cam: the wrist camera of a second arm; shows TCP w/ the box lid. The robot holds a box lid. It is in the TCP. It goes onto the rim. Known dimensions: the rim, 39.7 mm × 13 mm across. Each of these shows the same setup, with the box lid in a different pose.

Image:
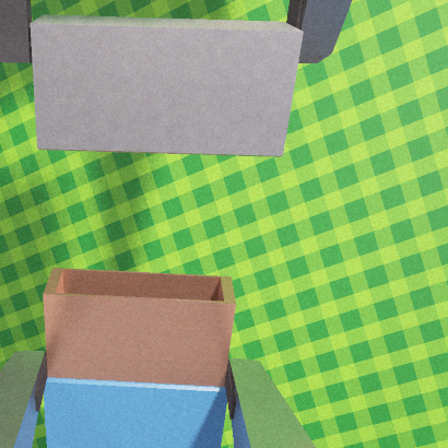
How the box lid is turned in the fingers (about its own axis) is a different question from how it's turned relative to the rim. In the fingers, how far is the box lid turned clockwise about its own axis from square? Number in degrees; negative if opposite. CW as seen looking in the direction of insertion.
10

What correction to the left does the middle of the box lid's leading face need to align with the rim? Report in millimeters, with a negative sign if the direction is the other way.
2.3

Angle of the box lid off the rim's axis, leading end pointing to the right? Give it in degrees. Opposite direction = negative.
0

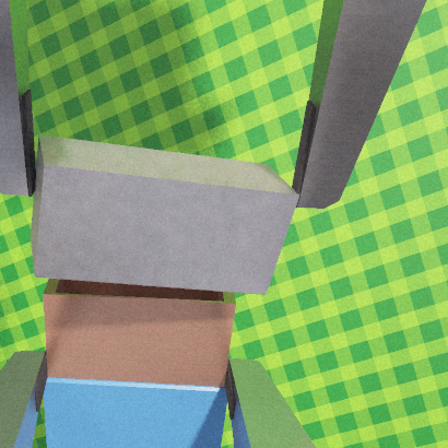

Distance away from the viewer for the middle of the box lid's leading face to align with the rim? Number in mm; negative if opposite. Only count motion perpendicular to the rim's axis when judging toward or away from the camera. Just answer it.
11.6

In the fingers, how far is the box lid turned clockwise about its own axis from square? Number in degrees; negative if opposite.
-13

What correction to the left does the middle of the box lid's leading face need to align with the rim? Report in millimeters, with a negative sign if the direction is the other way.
1.1

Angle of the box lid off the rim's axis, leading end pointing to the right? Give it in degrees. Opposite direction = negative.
-8

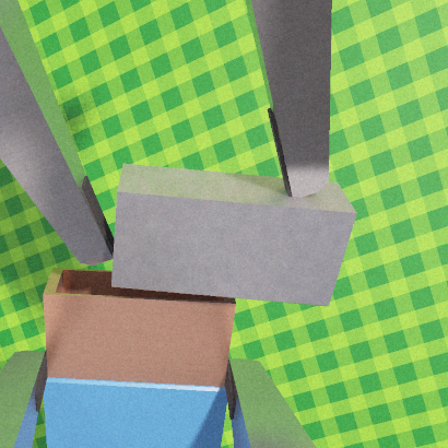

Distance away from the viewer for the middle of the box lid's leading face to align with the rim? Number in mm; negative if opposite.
0.6

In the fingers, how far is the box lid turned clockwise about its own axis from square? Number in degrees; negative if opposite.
0

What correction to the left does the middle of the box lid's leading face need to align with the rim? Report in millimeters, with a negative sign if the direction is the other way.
16.0

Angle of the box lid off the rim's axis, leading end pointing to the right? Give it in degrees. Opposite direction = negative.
-3

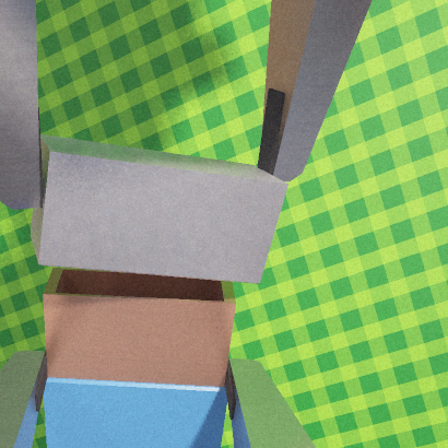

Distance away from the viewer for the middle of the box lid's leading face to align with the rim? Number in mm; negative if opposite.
6.9

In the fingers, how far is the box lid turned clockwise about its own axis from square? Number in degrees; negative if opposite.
9

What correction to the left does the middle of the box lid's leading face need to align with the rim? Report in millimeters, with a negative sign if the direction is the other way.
0.5

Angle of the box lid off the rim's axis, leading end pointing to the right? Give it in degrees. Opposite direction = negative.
-8
